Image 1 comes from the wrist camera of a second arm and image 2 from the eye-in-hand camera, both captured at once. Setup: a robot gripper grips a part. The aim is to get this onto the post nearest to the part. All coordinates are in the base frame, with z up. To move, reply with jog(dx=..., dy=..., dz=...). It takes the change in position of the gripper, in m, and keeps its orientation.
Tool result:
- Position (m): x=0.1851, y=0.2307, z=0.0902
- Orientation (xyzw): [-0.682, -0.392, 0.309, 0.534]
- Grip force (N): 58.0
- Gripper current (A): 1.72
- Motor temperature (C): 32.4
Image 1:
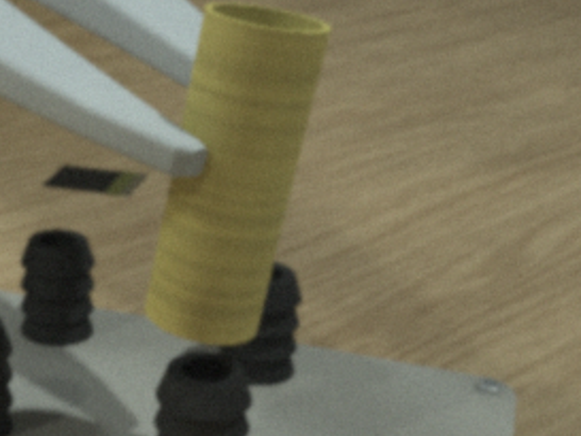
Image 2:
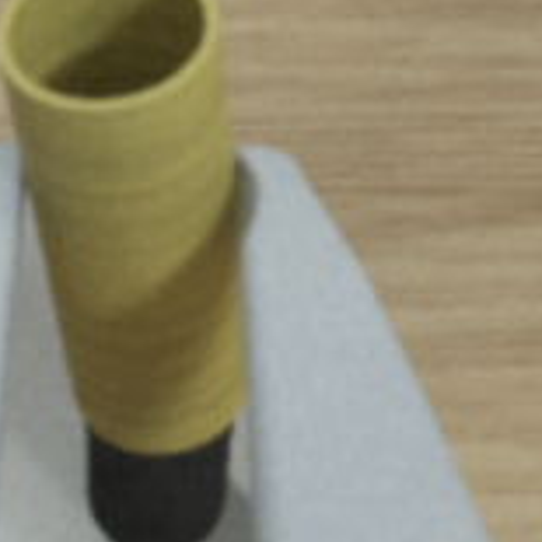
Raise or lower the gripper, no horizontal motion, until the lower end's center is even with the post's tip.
jog(dx=0.0000, dy=0.0000, dz=-0.0094)
